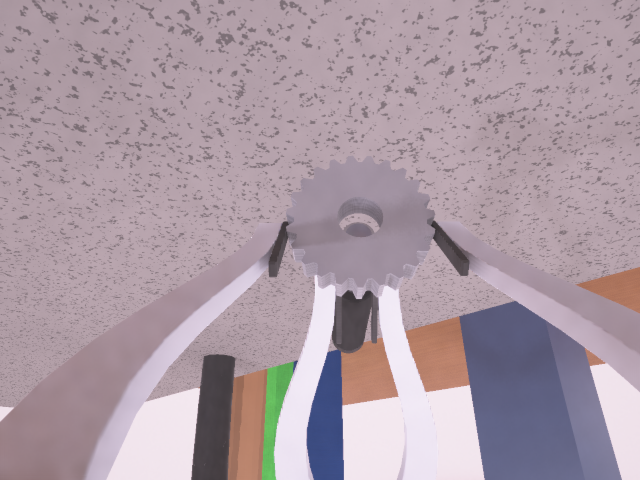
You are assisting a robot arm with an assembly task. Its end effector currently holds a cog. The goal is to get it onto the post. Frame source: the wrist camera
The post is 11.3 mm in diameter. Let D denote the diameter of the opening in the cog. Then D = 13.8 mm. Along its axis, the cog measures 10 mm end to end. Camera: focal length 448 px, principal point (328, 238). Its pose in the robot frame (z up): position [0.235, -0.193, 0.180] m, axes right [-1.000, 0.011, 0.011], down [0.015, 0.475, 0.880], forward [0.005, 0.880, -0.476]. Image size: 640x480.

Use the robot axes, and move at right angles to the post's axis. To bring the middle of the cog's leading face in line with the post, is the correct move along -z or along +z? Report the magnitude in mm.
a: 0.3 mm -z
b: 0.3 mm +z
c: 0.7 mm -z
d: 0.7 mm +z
c

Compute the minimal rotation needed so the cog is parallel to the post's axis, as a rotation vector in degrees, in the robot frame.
[2, 0, 0]

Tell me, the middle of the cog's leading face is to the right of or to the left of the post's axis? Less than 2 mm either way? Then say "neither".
neither

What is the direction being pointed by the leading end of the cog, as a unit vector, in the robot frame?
[-0.01, 1.00, -0.04]

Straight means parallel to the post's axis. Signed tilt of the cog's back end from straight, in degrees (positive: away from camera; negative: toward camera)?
-2°

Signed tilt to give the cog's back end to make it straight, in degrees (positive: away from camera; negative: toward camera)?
+2°

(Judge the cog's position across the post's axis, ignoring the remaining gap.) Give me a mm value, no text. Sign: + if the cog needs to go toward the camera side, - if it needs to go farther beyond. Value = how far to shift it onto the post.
-0.7

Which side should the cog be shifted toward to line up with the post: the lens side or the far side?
the far side
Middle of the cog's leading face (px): (358, 232)
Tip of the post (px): (358, 235)
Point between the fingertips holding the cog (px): (358, 226)
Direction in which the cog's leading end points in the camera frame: [0.02, 0.44, 0.90]
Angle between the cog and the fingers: 43 deg
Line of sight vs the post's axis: 28 deg
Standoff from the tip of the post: 3.4 mm
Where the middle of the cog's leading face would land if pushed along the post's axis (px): (358, 237)
